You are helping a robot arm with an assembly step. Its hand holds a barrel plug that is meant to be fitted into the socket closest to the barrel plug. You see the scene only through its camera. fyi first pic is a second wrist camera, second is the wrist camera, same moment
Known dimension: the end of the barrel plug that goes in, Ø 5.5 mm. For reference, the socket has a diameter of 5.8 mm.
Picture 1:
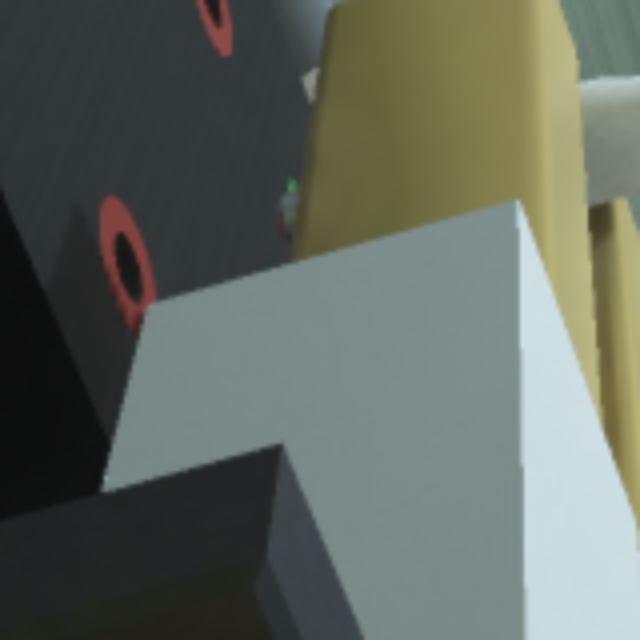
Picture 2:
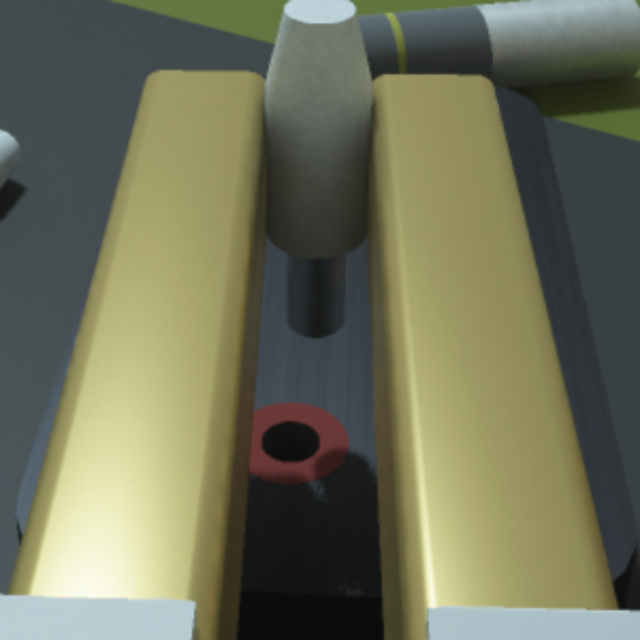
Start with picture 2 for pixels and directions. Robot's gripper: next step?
Move the barrel plug 2 mm left and 3 mm to the near side. Then guide it straight in.
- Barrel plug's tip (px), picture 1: (284, 231)
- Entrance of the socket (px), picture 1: (128, 268)
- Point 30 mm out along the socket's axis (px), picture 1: (504, 160)
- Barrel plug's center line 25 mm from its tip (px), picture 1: (595, 141)
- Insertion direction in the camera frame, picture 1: [-0.95, 0.29, 0.10]
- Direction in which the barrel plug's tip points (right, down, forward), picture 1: [-0.95, 0.29, 0.10]
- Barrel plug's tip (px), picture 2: (315, 326)
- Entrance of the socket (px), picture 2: (290, 442)
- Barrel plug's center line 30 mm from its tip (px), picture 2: (319, 42)
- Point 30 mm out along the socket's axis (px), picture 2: (292, 177)
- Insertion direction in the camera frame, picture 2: [0.00, 0.90, 0.44]
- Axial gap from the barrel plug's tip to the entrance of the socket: 12 mm
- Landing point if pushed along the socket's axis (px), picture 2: (313, 420)
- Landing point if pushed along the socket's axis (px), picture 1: (144, 271)
